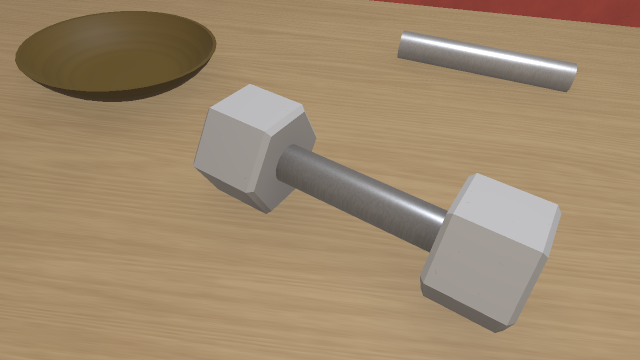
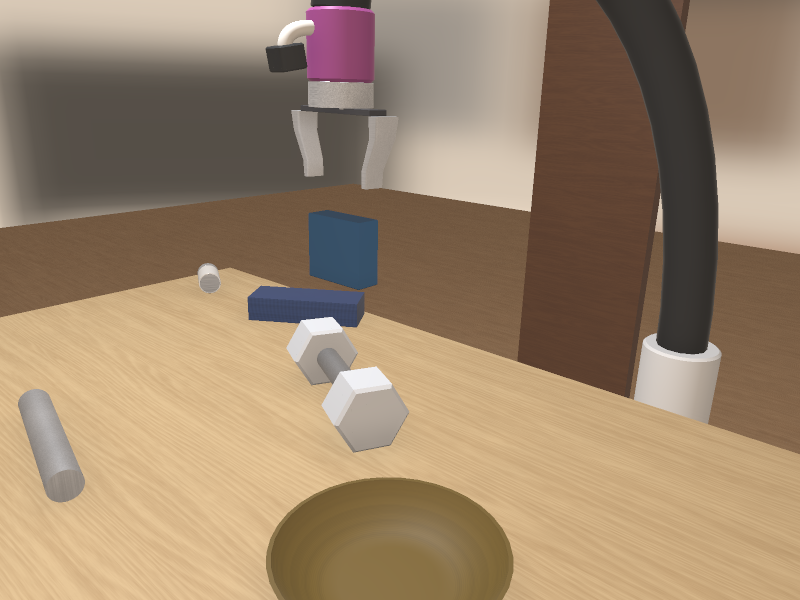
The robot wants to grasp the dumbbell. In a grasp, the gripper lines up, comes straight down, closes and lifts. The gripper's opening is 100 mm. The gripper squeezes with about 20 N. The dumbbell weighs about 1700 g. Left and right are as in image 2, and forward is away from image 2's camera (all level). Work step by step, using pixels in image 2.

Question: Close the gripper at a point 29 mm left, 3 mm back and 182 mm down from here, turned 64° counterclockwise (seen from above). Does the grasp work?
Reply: Open fingertips: [272, 343] and [359, 338]
Their height above the table: 33 mm
Way in: clear.
The fingers overlap it by 29 mm from their tips.
They meet a corner or a slope.
That's too steep for friction to hold.
Answer: No.
